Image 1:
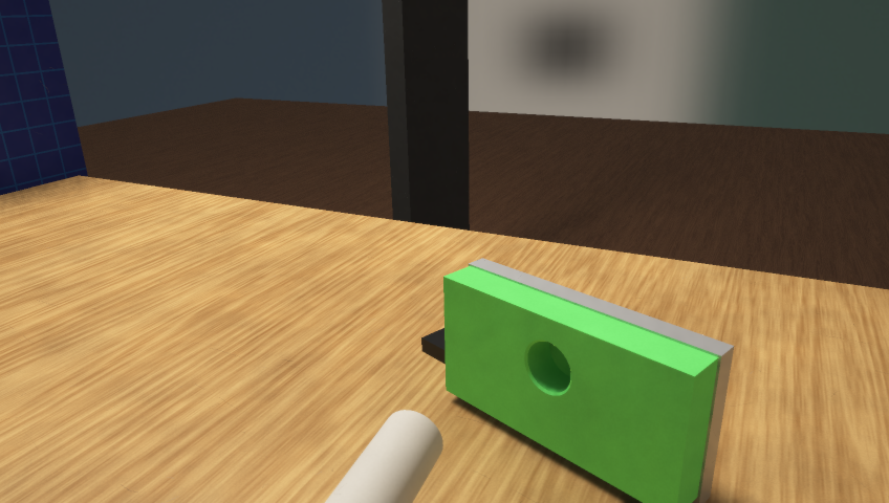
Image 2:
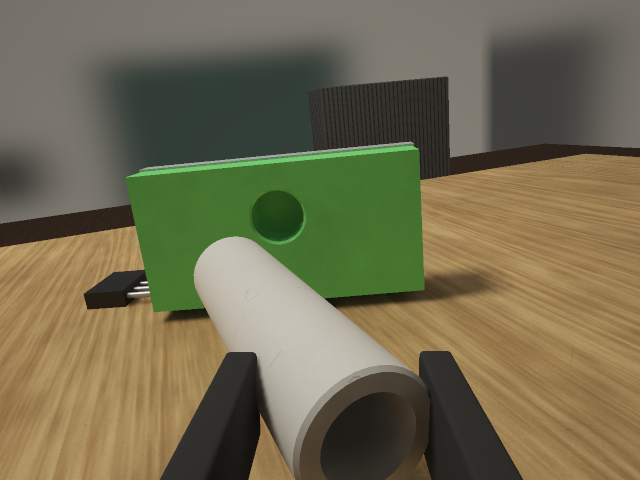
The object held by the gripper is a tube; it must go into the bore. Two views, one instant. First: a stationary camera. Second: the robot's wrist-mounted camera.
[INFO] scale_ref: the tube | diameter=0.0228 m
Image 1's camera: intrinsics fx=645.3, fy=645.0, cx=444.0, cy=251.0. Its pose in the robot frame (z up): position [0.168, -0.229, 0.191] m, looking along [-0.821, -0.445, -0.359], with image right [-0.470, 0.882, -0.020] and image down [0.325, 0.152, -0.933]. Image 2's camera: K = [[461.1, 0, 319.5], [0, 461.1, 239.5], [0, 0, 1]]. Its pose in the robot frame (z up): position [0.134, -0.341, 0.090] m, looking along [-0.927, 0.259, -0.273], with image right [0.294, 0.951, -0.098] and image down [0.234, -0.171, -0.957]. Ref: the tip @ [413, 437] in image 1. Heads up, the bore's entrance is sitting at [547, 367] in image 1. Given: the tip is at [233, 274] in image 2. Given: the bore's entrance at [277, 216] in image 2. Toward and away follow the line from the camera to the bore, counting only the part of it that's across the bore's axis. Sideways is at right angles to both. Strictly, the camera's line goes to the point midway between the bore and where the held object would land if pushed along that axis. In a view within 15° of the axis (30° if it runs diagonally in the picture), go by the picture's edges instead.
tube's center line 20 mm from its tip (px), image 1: [389, 473]
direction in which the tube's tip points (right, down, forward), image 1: [0.36, -0.36, 0.86]
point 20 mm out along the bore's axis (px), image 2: [271, 228]
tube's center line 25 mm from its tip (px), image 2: [258, 304]
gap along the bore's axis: 70.6 mm
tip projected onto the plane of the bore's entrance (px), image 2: [266, 218]
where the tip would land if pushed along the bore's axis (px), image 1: [537, 364]

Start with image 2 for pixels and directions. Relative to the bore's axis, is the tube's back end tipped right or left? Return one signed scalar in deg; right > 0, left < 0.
21

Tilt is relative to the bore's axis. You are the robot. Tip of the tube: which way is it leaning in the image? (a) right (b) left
b

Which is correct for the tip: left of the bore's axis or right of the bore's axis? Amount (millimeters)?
left, 4.0 mm

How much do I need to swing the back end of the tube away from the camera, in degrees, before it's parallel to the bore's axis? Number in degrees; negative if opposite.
14

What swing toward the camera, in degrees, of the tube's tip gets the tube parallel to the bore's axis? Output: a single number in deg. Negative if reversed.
14

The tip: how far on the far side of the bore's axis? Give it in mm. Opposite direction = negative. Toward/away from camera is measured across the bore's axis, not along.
3.1

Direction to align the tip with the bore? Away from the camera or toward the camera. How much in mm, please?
toward, 3.1 mm

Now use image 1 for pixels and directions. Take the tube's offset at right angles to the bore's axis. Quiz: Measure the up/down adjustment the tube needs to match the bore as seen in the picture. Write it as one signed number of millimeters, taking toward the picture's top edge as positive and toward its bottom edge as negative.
-3.3 mm

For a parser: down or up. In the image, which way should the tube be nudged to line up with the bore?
down
